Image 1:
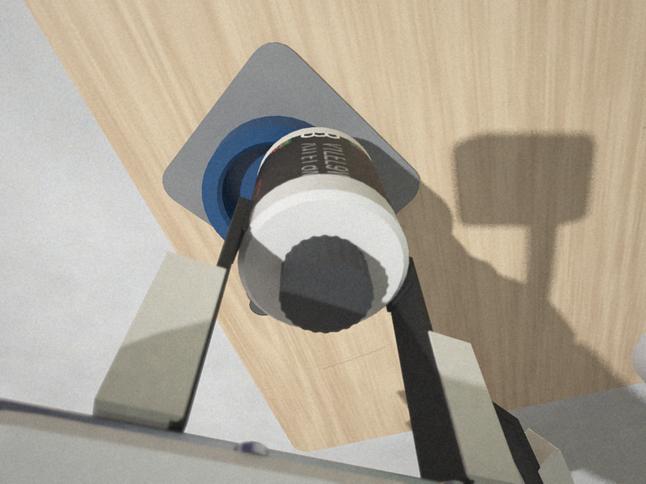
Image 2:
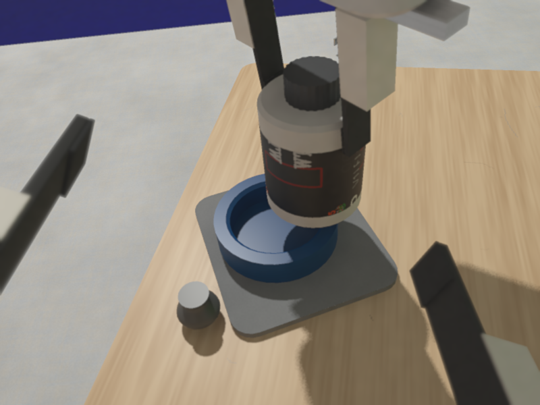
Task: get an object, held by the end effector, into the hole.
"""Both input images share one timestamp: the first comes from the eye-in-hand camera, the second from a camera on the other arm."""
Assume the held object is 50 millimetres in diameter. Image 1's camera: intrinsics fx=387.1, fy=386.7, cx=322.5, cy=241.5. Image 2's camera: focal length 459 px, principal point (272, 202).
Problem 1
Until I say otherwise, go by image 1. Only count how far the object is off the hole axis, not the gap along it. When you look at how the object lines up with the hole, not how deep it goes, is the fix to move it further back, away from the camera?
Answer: Yes
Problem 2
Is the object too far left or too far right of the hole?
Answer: right
